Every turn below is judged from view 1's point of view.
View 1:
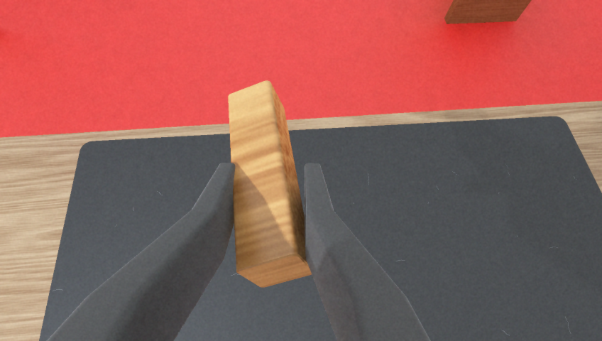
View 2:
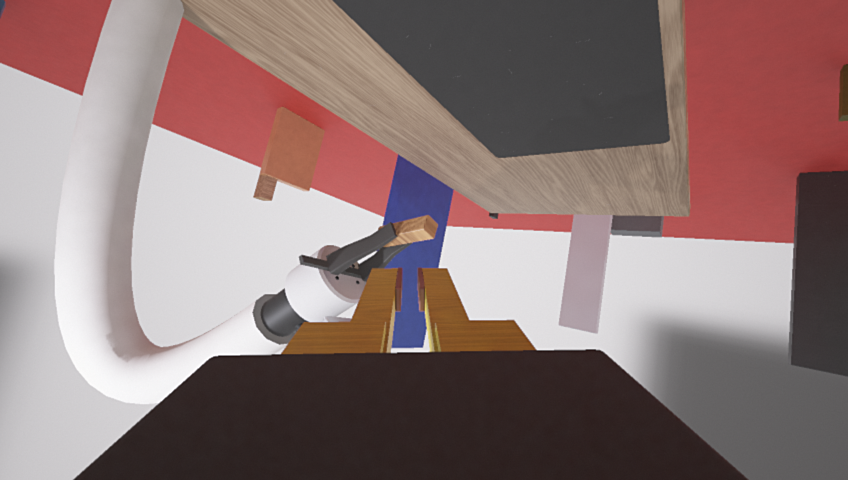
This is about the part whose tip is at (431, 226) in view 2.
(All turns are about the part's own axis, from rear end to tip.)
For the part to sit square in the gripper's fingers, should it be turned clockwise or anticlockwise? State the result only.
Clockwise
